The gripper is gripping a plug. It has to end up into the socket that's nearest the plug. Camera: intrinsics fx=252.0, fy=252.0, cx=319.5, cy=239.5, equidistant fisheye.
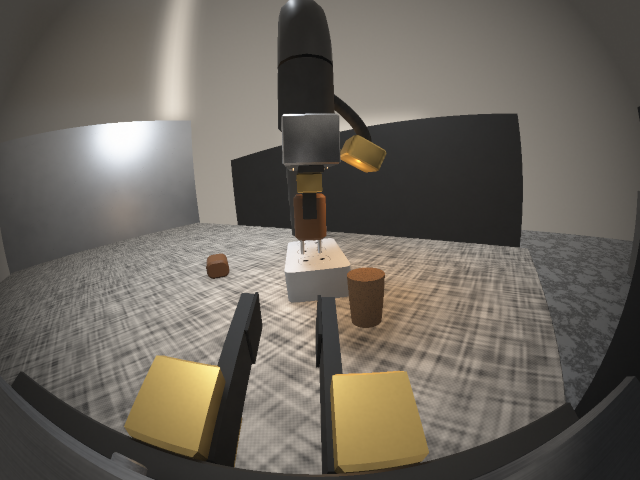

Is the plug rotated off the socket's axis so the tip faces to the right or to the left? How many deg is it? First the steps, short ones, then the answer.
Tip at [311, 253]
30 mm back along its center line: [310, 227]
If it were straight, that would be at [308, 227]
The difference has a component of 1.5 px to the right
At about 0.92 px/mm, that's 1.5 / 0.92 = 1.6 mm
Its rear end leans asin(1.6 / 30) = 3° that way, so its tip points to the left
=> Left, 3 degrees

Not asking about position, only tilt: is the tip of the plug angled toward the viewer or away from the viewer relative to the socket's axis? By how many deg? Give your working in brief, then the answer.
If it were straight, the plug would be seen about 74° from end-on
It's seen about 73° from end-on
Its rear end leans 74 - 73 = 1° toward the viewer, so its tip points away from the viewer
=> Away, 1 degree

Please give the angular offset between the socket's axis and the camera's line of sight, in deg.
73 degrees

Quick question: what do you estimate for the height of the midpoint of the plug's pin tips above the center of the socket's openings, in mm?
8.5 mm

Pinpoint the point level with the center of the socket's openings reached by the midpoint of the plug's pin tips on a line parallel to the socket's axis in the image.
[312, 260]

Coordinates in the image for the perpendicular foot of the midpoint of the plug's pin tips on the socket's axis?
[313, 252]
